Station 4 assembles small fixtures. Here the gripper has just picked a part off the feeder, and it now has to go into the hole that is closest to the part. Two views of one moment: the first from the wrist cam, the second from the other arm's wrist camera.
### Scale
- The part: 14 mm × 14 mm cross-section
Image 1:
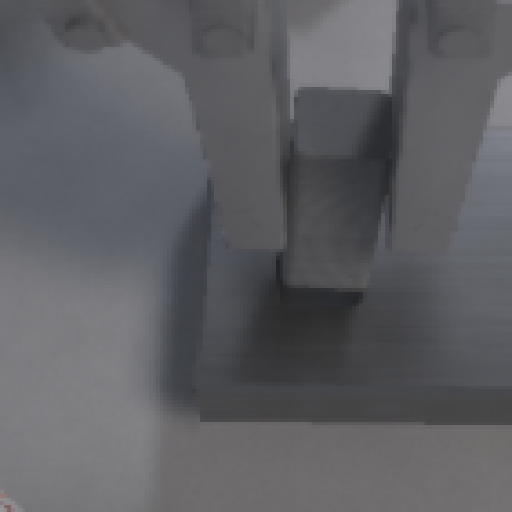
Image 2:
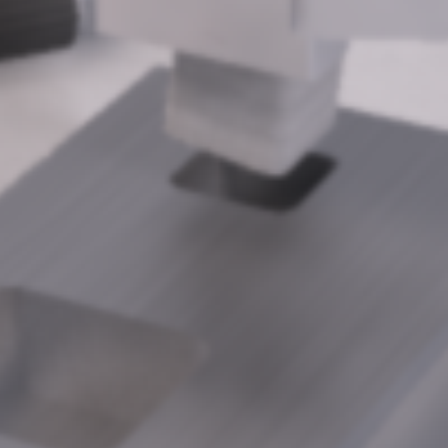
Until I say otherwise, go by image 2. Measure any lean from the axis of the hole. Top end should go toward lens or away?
away

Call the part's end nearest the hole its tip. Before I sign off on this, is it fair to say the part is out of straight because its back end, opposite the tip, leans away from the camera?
No

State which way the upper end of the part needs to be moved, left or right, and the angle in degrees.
Left, 5 degrees

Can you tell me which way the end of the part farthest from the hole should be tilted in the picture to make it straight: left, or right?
Left

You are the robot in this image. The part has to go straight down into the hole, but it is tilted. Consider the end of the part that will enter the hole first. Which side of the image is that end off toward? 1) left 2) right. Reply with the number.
1
